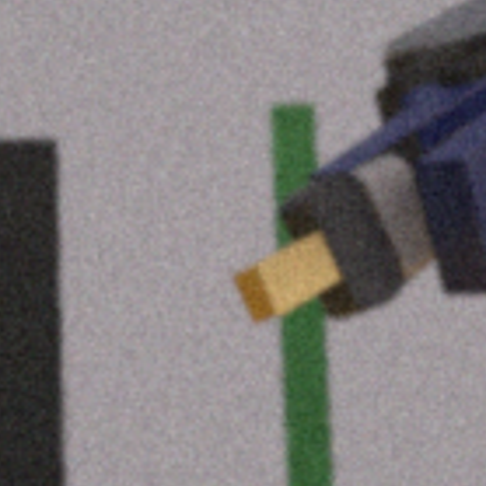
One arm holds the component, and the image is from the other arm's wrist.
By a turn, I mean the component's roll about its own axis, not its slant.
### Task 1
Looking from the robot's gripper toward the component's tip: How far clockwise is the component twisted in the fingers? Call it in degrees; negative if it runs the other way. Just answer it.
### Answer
+15
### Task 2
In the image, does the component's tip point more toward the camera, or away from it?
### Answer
Toward
